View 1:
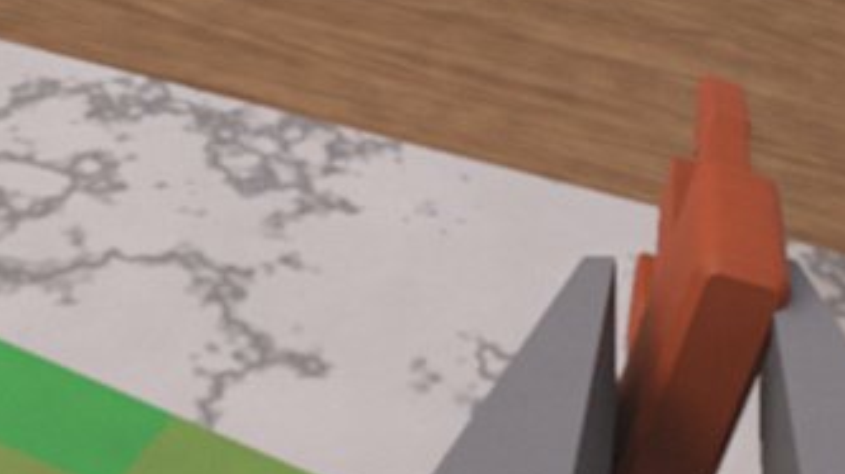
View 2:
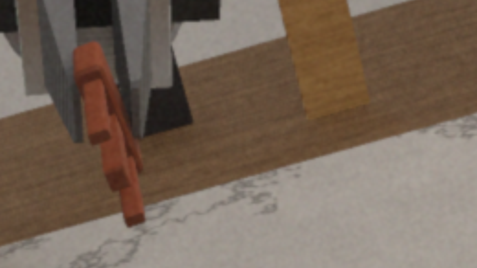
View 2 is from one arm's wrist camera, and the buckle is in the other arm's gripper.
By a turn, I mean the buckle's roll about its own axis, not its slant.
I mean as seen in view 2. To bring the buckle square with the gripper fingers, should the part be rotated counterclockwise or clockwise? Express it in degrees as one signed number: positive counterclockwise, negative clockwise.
-17
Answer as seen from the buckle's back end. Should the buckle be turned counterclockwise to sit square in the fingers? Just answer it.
Yes
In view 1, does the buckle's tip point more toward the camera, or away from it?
Away
